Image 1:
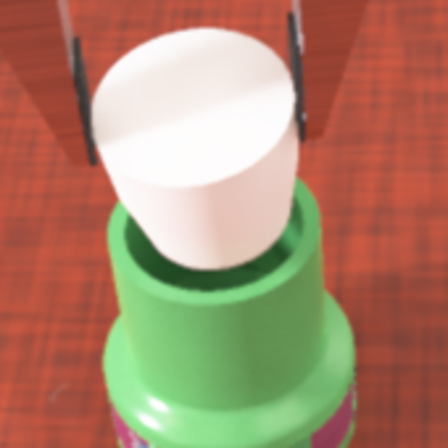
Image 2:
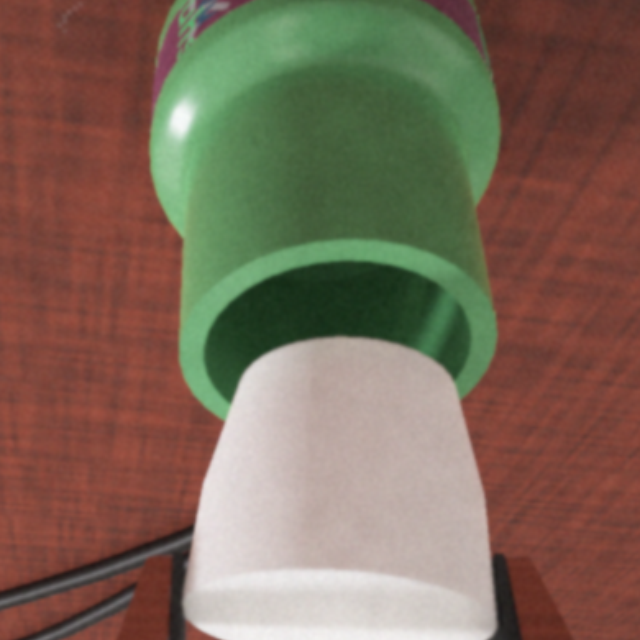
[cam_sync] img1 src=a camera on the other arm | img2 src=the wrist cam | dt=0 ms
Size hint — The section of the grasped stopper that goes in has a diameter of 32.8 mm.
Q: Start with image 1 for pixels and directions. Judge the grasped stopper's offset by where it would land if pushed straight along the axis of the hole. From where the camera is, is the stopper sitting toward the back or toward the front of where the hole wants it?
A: front

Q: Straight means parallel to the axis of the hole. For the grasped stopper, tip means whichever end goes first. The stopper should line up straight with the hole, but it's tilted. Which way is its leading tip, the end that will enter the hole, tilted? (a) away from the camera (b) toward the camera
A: a

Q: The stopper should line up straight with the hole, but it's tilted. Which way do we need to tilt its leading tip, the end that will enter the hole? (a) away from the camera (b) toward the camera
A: b

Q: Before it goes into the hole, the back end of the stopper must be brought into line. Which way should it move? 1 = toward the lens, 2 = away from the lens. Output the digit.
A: 2

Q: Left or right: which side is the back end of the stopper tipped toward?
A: Left

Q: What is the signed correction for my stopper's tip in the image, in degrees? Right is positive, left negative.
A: -5°

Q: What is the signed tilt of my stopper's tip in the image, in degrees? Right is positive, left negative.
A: 5°

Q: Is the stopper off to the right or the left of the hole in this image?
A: The right
